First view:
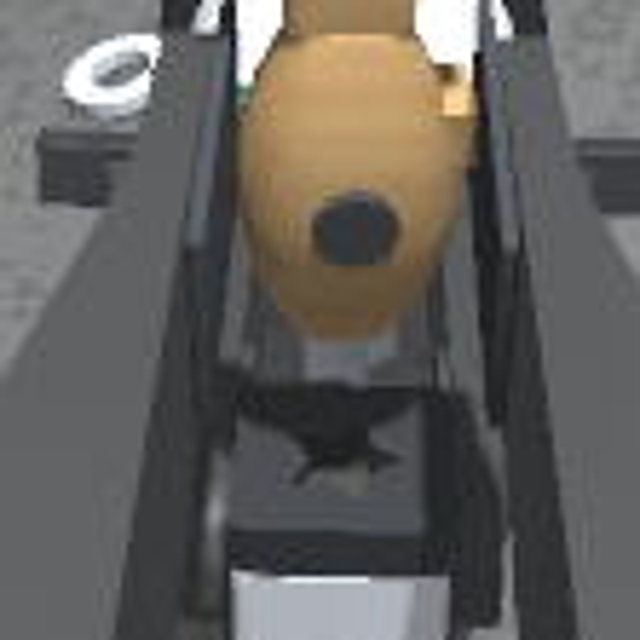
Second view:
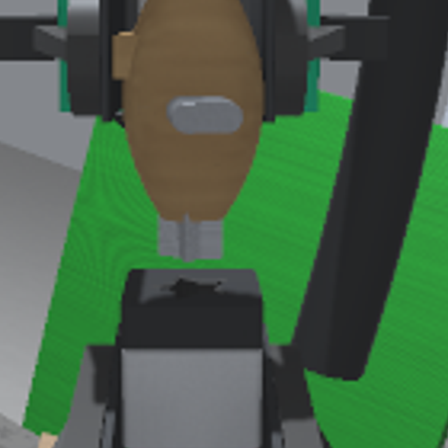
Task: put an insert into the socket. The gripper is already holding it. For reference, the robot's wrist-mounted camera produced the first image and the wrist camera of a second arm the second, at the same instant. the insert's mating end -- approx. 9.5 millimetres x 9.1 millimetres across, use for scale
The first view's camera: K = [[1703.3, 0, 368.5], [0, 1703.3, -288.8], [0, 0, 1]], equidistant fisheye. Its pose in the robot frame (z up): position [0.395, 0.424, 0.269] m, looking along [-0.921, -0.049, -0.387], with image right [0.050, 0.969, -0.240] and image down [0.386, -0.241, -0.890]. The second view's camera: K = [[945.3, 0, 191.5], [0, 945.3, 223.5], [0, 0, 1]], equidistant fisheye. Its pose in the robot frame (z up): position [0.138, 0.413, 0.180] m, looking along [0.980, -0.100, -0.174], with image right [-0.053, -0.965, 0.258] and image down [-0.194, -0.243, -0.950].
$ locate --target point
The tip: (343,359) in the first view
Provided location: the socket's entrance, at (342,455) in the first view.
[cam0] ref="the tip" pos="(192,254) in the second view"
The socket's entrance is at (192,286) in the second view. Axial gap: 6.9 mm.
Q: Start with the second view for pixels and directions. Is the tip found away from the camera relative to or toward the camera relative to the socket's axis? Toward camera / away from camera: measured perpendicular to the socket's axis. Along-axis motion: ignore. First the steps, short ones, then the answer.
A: The second view: tip at (192,254), socket at (192,286)
The first view: tip at (343,359), socket at (342,455)
Let g be the gap along the axis, d the offset away from the second view's camera, and s the offset to the right in the second view
s ≈ 0.1 mm
In the second view it looks 4.7 mm out along the axis: 0.96 g + 0.29 d = 4.7
In the first view it looks 9.7 mm out along the axis: 0.69 g - 0.72 d = 9.7
Solving: g = 7.0 mm, d = -6.8 mm
So: Toward
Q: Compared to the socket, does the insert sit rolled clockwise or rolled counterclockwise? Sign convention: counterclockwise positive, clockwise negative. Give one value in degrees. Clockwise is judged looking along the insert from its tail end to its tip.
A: 6
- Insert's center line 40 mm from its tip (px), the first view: (348,16)
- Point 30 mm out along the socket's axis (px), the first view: (345,219)
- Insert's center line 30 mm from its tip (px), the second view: (192,48)
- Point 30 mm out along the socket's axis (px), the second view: (192,93)
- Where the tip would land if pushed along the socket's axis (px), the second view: (192,299)
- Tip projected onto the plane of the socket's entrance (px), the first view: (342,408)
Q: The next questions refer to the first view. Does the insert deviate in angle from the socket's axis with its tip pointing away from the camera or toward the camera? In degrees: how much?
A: 0 deg
